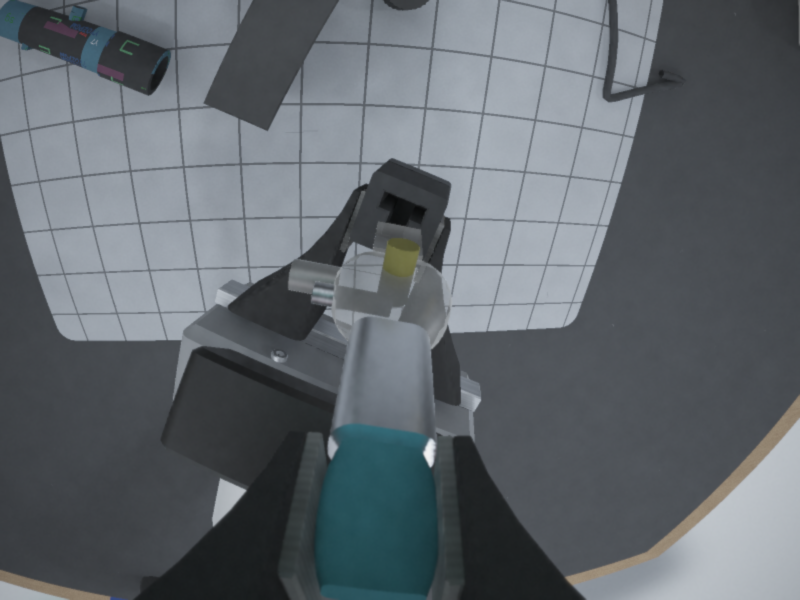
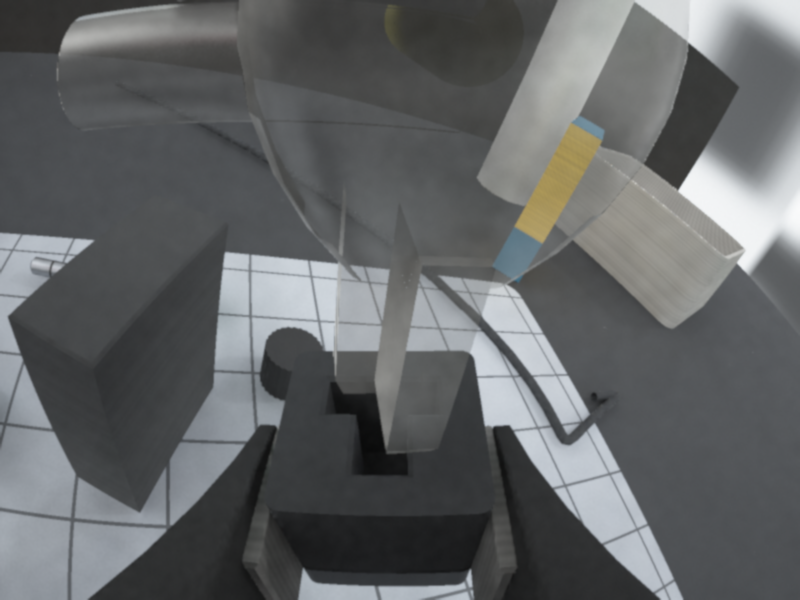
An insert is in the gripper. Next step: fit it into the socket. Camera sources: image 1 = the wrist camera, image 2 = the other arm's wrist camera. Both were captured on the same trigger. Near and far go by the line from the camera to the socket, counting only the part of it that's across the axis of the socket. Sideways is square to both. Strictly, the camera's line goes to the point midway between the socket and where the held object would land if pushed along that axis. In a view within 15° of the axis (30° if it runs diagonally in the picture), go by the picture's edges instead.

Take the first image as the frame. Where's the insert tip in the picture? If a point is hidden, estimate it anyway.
[395, 242]
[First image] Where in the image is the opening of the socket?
[397, 220]
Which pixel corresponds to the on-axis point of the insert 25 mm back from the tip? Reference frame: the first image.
[392, 289]
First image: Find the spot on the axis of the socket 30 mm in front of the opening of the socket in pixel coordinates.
[373, 262]
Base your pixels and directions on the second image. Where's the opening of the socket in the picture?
[381, 422]
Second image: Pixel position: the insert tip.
[399, 407]
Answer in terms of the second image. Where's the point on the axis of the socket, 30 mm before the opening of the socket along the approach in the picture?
[362, 111]
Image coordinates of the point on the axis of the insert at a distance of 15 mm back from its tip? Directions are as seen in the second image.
[429, 256]
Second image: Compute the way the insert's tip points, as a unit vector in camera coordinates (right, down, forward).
[-0.13, 0.79, 0.60]
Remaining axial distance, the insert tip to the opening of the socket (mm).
7 mm
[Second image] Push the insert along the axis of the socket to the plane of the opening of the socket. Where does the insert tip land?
[400, 450]
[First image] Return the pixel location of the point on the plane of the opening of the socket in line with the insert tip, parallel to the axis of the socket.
[399, 234]
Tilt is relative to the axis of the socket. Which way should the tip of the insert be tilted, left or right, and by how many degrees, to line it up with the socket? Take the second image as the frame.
Right, 8 degrees
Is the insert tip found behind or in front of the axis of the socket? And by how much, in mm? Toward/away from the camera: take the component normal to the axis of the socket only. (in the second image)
4 mm in front
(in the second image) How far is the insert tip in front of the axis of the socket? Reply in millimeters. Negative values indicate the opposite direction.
4
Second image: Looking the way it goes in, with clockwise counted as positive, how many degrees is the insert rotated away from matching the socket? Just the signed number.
-9
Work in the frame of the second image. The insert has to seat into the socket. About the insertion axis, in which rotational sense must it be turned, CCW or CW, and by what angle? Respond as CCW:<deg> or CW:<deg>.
CW:9
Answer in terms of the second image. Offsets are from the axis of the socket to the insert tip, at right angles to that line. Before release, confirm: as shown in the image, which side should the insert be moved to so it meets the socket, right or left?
Left
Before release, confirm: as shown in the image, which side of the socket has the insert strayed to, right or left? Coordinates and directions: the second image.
Right
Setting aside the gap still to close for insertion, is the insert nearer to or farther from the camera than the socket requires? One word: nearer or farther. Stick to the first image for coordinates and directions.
farther
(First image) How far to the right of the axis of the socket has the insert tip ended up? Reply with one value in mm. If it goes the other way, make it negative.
2
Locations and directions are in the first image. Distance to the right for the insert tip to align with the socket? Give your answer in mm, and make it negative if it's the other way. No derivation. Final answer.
-2
